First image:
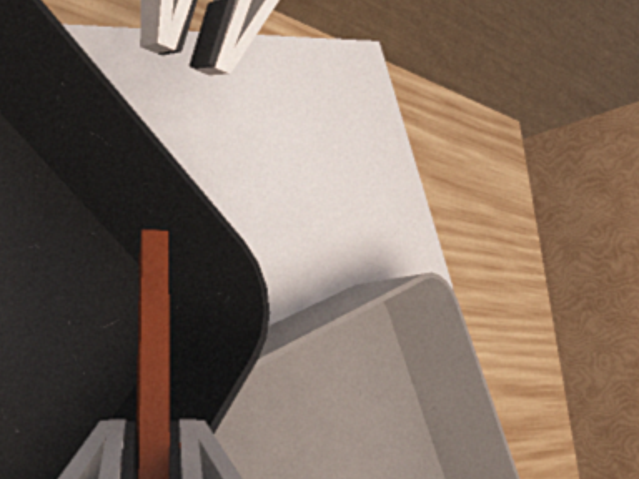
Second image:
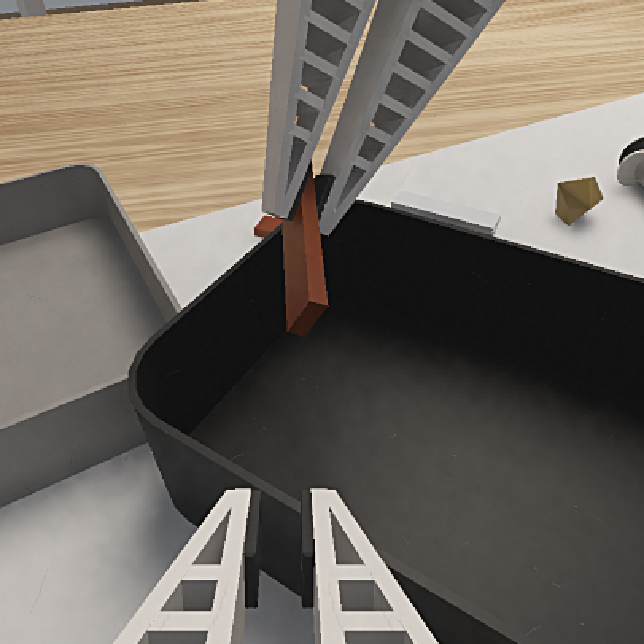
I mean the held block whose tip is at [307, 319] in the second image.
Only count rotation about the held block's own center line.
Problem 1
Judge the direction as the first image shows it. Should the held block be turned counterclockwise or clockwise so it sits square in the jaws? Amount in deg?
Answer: counterclockwise, 5 degrees

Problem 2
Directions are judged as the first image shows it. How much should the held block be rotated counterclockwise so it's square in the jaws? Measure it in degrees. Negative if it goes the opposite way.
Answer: 5
